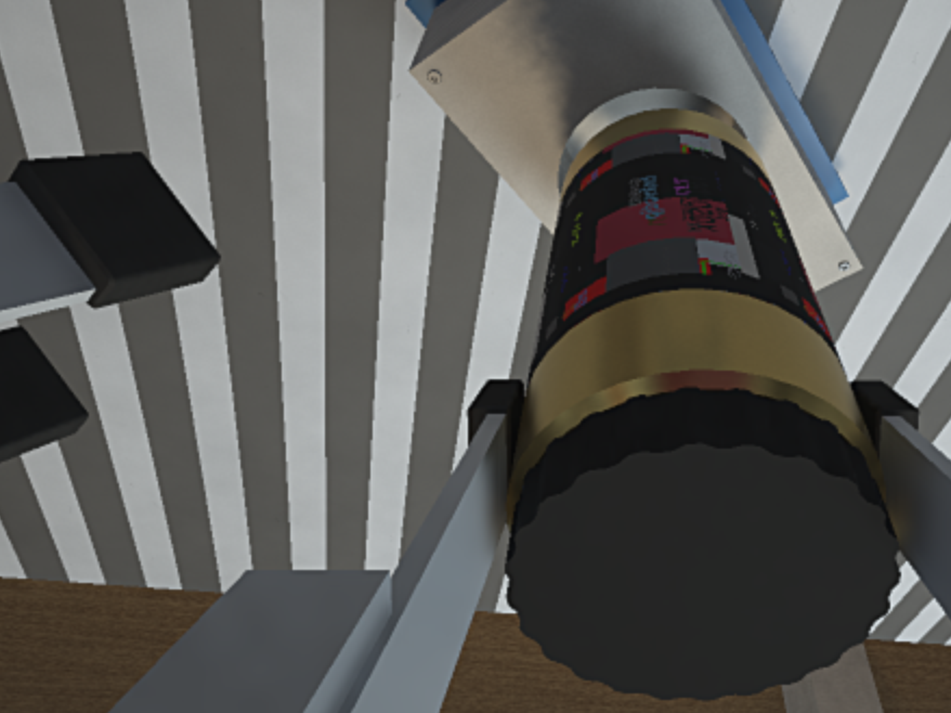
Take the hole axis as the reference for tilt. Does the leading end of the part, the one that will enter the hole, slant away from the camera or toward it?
away

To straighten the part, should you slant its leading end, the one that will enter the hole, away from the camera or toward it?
toward

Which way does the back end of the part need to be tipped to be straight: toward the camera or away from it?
The back end needs to be tipped away from the camera.

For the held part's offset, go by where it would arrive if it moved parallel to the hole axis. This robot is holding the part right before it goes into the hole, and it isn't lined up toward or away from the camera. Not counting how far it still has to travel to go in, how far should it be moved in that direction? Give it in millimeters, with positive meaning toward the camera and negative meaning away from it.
-5.8 mm

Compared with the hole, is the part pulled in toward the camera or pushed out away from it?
Pulled in

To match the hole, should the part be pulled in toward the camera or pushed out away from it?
Pushed out

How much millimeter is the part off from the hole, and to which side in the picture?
1.6 mm to the right

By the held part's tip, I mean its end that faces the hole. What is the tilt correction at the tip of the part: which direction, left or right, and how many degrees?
Left, 2°

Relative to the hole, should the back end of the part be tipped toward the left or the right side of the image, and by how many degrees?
Toward the right side, 2 degrees

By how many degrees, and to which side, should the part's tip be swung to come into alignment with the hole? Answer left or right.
2 degrees, left
